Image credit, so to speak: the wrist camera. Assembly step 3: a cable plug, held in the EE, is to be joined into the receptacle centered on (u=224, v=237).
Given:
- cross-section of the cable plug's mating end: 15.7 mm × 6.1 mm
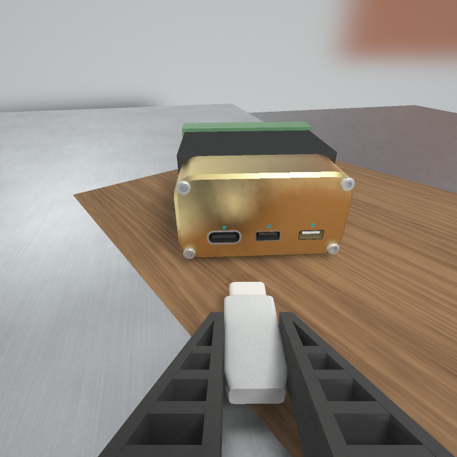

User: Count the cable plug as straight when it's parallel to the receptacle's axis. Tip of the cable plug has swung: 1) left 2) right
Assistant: 2
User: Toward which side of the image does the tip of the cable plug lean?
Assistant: Right
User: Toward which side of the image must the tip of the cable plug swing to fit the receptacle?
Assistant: Left
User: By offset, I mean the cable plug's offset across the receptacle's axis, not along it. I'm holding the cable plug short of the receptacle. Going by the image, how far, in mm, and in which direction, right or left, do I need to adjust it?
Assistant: 8.2 mm, left
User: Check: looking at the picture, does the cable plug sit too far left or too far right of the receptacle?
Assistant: Too far right
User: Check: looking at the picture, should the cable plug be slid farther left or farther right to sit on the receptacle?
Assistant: Farther left
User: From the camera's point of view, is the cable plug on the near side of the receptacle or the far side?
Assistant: The far side.
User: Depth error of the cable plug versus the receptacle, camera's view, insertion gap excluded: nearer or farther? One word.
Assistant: farther
